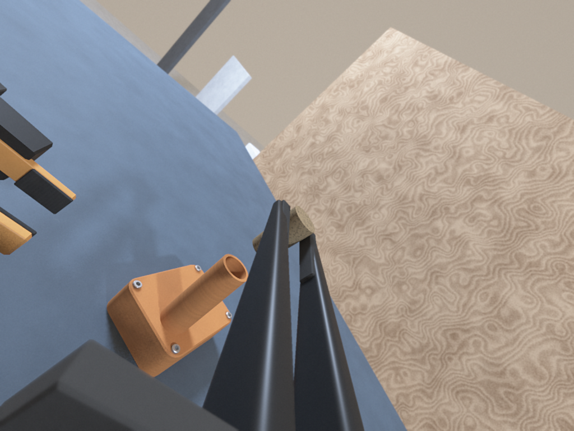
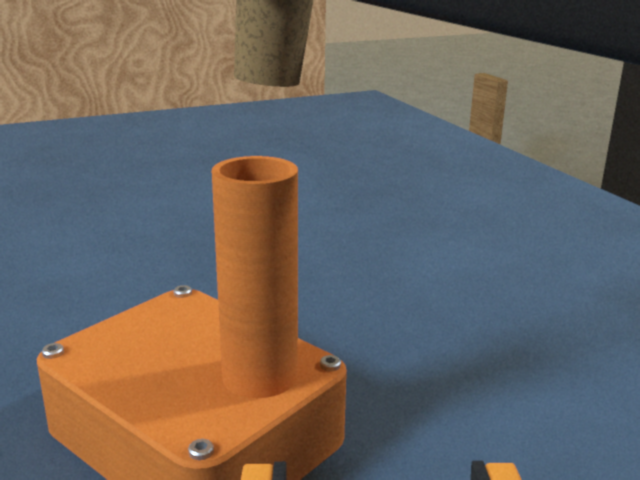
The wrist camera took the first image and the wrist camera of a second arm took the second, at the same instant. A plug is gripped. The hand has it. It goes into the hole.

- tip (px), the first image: [261, 249]
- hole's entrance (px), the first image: [236, 267]
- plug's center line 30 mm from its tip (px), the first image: [303, 220]
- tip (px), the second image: [266, 79]
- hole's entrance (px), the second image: [254, 169]
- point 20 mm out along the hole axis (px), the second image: [252, 82]
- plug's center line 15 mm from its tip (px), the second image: [273, 8]
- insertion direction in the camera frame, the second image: [-0.01, 0.91, 0.41]
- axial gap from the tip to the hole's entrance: 21 mm
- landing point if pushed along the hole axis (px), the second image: [268, 169]
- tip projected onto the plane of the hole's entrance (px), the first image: [235, 270]
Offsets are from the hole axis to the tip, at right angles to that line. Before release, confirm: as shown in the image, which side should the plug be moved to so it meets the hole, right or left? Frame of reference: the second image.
Left
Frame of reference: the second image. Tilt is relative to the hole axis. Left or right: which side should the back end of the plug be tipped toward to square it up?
Left
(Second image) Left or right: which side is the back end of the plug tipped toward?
Right
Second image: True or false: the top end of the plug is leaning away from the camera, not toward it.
True
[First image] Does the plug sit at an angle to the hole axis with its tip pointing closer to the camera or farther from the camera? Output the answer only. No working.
farther
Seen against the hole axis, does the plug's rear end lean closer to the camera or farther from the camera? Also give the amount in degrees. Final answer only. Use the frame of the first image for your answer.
closer, 4°
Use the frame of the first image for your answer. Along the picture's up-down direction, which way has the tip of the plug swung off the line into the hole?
Upward
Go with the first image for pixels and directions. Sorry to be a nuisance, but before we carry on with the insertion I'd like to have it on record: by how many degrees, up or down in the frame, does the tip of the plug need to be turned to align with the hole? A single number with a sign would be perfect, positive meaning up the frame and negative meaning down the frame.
-5°
